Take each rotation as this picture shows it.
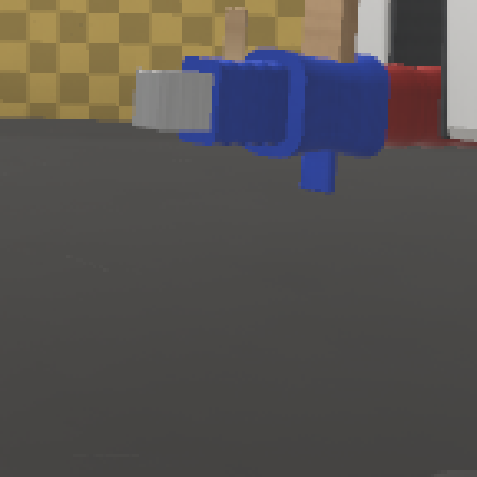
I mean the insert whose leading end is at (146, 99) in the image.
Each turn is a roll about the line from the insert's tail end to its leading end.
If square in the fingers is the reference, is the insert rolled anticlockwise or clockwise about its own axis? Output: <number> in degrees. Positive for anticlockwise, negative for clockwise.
0.0
